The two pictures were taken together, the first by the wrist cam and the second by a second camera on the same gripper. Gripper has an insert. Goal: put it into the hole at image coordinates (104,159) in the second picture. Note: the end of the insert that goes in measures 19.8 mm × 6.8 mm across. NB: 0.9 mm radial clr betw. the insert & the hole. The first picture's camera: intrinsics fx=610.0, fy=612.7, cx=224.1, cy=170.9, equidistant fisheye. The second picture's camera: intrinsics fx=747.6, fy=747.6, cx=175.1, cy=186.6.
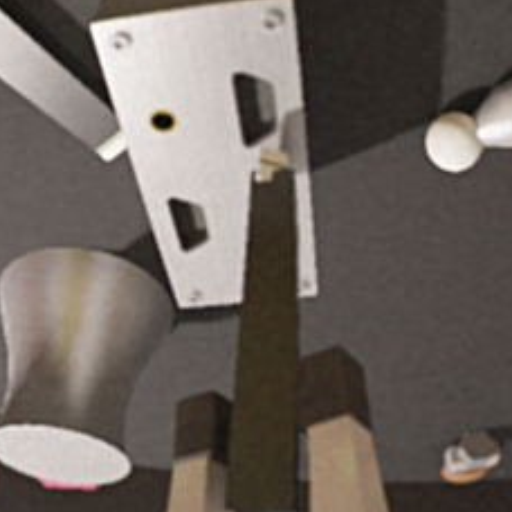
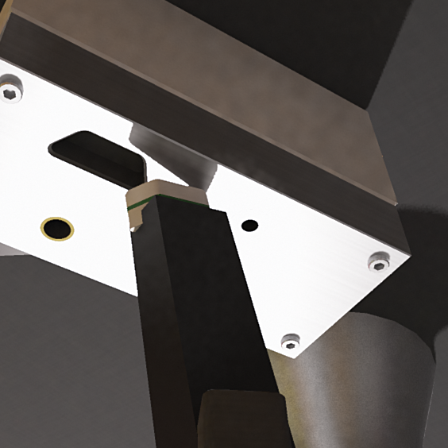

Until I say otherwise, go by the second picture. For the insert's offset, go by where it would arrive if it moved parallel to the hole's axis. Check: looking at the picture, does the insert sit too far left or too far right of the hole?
Too far right
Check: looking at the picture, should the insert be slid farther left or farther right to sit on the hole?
Farther left
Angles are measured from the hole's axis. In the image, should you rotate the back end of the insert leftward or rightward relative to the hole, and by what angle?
Leftward, 11°
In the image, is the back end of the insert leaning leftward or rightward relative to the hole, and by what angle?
Rightward, 11°
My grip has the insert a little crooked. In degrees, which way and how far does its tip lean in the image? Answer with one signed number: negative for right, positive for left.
11°
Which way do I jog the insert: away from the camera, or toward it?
toward
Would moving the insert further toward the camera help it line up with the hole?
Yes
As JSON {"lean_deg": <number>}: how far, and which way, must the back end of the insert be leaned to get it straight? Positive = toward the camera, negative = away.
{"lean_deg": 12}
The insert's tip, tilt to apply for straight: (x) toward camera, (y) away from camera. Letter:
y
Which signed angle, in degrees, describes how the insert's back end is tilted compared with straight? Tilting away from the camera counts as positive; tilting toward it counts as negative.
+12°
